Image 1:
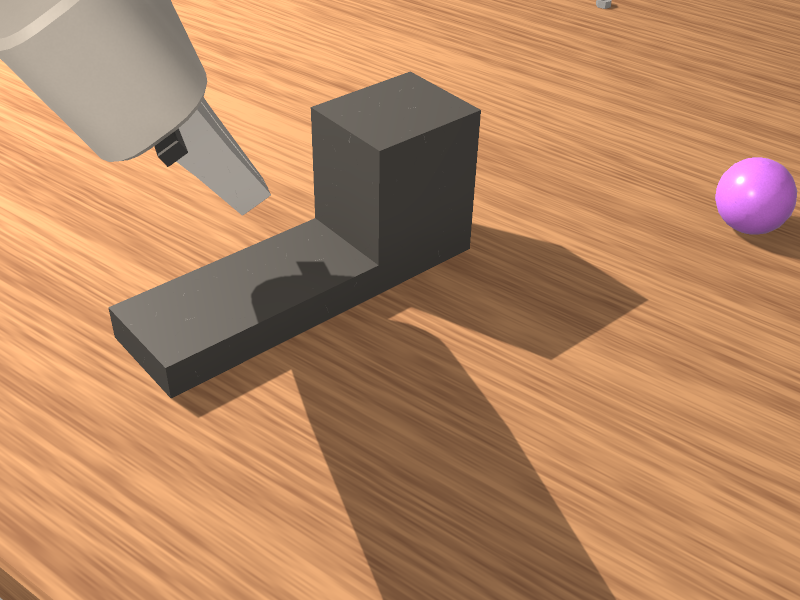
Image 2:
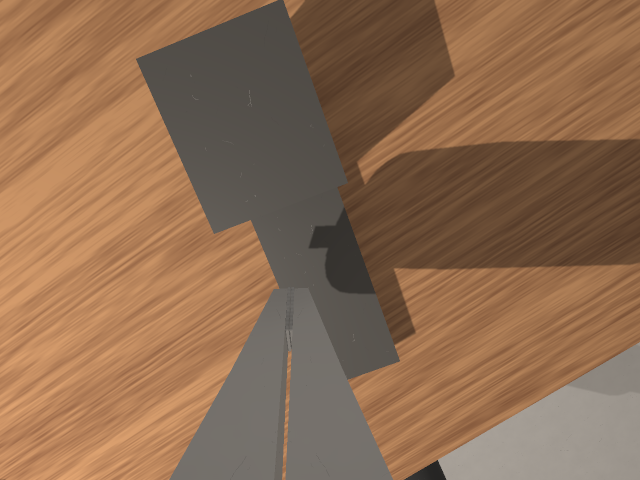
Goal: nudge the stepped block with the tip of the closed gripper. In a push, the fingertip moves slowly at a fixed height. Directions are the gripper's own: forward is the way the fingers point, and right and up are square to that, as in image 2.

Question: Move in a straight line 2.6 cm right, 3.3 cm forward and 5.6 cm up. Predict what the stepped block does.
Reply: It slides, and turns counterclockwise by about 15° (seen from above).

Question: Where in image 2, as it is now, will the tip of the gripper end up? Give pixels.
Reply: [352, 136]

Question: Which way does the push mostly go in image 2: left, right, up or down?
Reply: up

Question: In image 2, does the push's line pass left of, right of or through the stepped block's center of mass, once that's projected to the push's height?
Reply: Right of it

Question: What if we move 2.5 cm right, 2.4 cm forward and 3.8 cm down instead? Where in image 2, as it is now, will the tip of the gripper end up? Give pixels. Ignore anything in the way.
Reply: [342, 306]

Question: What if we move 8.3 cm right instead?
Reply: [484, 292]

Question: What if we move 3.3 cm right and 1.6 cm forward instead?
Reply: [364, 268]

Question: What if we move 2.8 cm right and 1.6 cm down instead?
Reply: [354, 318]

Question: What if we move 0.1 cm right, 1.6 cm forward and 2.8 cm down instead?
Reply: [299, 306]

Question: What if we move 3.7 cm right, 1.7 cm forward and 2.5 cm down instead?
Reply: [366, 299]

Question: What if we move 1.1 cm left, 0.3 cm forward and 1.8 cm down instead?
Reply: [271, 318]
